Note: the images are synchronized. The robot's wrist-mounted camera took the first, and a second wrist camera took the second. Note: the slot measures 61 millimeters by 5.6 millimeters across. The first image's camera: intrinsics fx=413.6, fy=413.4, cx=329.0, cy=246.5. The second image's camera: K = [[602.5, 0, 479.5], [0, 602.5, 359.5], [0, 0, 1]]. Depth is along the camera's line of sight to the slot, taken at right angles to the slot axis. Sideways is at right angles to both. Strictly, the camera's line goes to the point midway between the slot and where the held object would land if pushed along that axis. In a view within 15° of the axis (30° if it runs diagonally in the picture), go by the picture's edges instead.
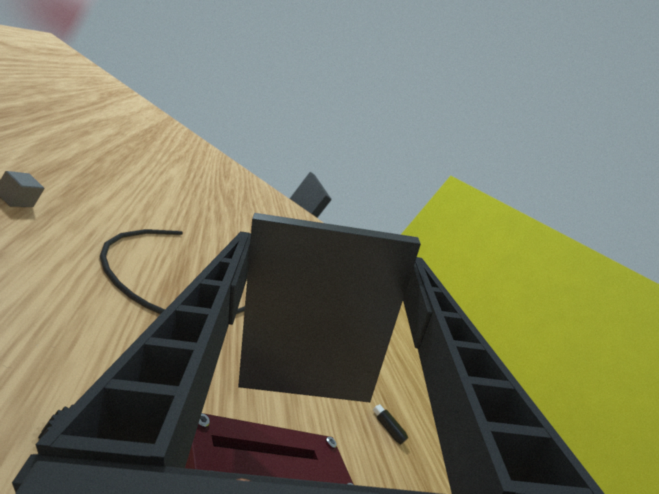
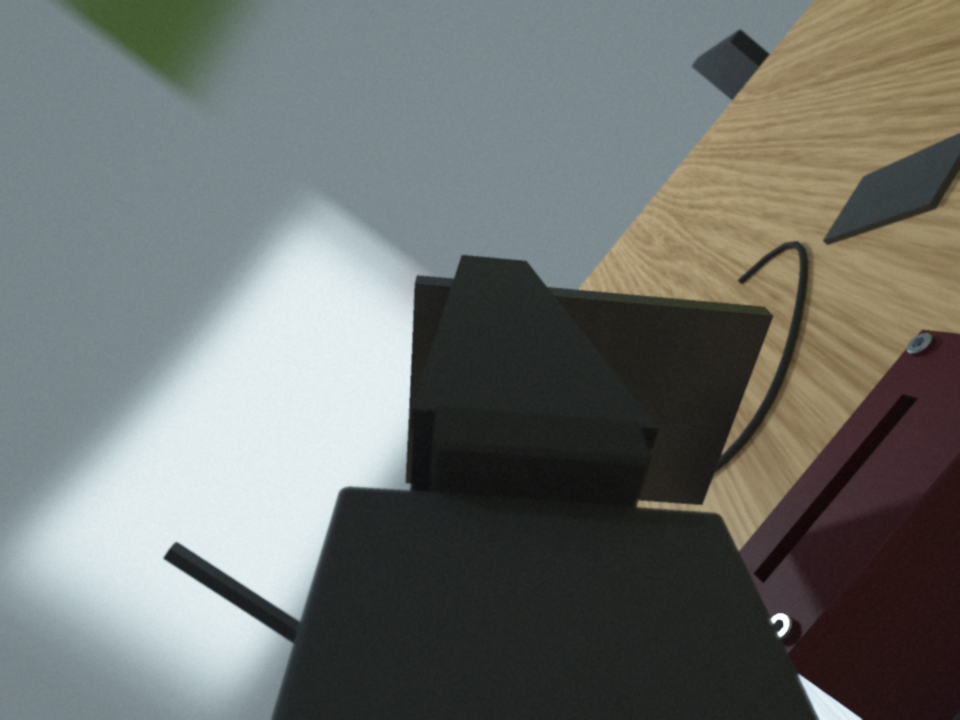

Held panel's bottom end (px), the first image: (305, 391)
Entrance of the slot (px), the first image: (269, 448)
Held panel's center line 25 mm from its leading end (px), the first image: (313, 351)
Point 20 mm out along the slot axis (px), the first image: (295, 419)
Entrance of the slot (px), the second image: (833, 488)
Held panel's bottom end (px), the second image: (731, 413)
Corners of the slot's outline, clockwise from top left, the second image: (902, 393), (918, 398), (763, 583), (753, 573)
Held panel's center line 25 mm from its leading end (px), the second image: (639, 406)
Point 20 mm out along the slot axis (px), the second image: (775, 444)
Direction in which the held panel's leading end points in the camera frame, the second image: [1.00, 0.08, 0.05]
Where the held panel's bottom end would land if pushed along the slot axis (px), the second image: (818, 480)
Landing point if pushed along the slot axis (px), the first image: (265, 436)
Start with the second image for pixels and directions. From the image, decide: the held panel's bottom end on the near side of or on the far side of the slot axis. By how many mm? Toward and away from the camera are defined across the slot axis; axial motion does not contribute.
7 mm to the far side
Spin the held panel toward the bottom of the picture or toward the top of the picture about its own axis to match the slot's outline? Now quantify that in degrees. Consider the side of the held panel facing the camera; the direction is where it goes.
22.1° up
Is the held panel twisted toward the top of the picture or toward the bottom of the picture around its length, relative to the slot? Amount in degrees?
22.1° down
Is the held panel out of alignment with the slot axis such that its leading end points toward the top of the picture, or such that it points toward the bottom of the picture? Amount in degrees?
31.3° up
